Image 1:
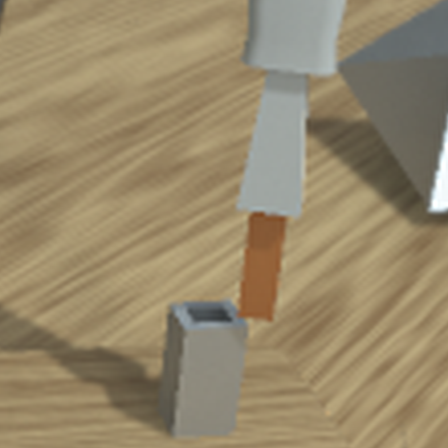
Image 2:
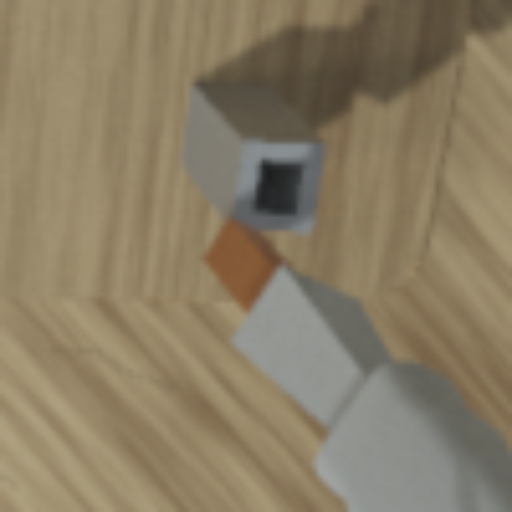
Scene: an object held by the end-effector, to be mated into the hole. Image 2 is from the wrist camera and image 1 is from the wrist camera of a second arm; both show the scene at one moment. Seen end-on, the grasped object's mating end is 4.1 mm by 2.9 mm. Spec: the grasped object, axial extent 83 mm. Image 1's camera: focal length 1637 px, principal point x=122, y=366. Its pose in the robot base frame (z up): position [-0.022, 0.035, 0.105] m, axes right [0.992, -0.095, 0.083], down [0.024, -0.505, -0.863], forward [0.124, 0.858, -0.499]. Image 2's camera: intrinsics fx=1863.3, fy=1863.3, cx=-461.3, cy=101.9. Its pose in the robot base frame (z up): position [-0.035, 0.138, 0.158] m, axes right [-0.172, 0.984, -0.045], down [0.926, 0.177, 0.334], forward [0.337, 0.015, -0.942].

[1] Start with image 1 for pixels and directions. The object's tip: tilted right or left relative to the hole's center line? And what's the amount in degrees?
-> 0 degrees
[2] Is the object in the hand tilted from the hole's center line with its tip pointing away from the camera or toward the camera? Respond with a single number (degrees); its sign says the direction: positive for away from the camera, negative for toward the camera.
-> -2
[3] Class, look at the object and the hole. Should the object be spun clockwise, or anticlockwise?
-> anticlockwise
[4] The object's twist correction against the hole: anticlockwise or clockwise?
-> The twist correction is anticlockwise.
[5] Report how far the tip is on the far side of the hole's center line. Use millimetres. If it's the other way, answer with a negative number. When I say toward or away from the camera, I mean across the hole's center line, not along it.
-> -2.0
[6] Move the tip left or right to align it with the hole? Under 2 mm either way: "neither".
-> left
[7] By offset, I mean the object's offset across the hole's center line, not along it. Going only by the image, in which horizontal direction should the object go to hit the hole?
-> Leftward
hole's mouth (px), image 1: x=208, y=314
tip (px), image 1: x=255, y=313
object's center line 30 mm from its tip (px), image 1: x=289, y=57
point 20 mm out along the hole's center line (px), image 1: x=228, y=153
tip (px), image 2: x=230, y=243
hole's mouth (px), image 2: x=278, y=187
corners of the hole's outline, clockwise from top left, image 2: x=260, y=159, x=304, y=160, x=296, y=214, x=252, y=213
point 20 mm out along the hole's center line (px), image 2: x=372, y=295
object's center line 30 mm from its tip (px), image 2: x=389, y=434
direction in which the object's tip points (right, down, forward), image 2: [0.01, -0.34, 0.94]
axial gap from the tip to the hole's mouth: 1.9 mm
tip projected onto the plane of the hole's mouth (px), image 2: x=223, y=234
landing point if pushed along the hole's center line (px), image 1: x=253, y=328
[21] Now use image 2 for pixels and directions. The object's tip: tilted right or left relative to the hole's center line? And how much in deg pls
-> left, 2 degrees
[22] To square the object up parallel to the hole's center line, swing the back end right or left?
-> left
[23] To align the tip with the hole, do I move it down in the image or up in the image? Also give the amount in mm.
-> up, 4.2 mm
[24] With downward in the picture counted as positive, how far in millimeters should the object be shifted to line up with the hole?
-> -4.2 mm
